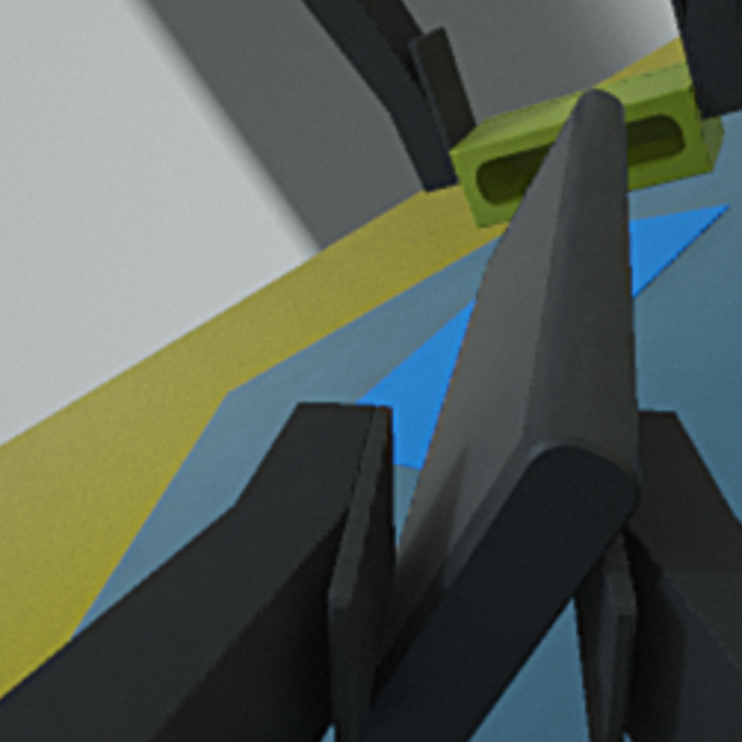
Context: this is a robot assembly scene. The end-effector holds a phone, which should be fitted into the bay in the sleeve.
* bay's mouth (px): [576, 162]
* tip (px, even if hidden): [552, 194]
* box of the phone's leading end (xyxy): [488, 91, 621, 289]
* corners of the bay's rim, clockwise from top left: [469, 164], [676, 109], [690, 160], [486, 210]
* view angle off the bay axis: 21 deg
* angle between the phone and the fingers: 6 deg
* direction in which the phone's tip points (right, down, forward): [0.14, -0.41, 0.90]
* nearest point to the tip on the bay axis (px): [552, 196]
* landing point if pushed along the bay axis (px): [576, 160]
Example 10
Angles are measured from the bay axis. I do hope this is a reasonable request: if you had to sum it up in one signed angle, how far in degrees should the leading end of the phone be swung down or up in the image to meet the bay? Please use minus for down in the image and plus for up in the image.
+3°
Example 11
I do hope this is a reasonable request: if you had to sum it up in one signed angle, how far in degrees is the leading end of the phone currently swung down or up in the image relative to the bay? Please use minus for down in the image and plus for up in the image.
-3°
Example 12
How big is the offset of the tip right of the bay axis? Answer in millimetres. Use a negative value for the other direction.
0.0
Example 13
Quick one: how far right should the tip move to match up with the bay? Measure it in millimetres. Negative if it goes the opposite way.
0.0
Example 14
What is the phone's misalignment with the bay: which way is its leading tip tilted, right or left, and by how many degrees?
Left, 10 degrees
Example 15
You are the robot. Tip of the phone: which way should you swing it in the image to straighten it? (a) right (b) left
a
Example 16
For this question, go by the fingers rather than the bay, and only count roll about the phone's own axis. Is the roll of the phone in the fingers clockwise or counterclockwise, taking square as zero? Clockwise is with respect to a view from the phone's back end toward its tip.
clockwise
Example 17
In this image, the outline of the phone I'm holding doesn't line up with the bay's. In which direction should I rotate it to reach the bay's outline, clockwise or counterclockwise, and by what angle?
Clockwise, 44°.
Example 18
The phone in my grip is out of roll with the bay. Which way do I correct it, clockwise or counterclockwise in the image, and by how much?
Clockwise, by 44°.
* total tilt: 11 deg
